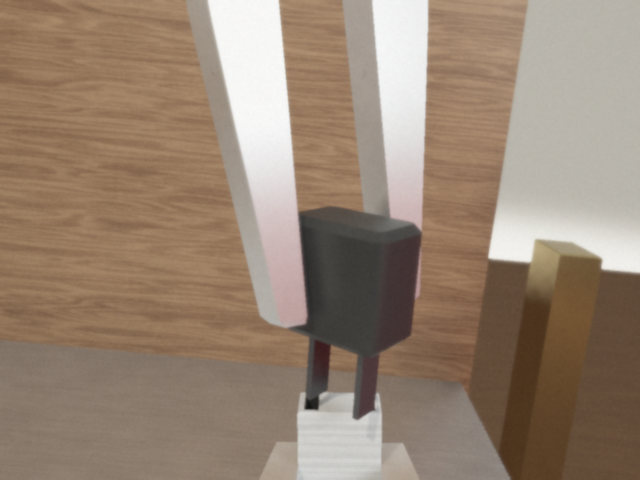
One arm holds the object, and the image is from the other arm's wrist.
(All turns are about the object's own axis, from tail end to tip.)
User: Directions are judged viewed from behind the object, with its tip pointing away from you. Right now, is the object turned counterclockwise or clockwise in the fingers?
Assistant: counterclockwise
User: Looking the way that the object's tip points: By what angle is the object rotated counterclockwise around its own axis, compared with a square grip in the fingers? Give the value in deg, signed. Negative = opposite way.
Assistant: +23.4
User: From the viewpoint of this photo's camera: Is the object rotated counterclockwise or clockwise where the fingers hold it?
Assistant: counterclockwise
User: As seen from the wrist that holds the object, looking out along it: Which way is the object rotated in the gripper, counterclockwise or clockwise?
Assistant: counterclockwise
